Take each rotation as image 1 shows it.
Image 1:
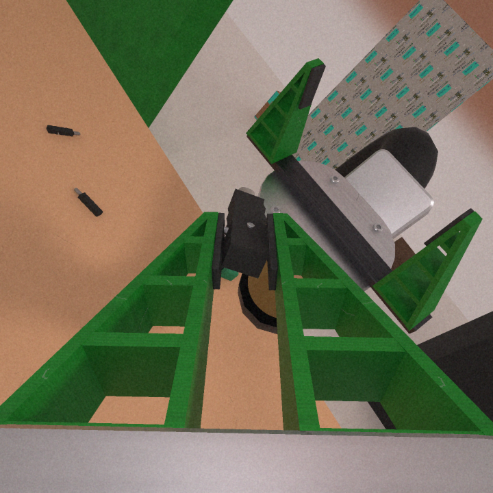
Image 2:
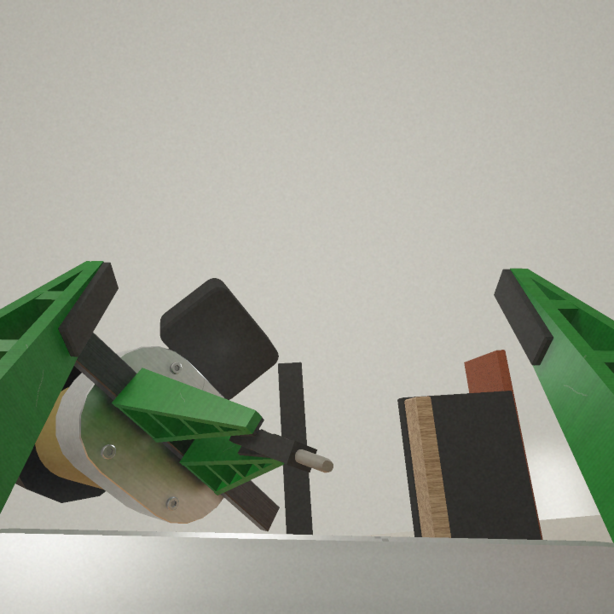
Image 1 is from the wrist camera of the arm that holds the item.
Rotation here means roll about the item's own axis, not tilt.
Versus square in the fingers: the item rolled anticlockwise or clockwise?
clockwise
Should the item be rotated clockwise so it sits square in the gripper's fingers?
no
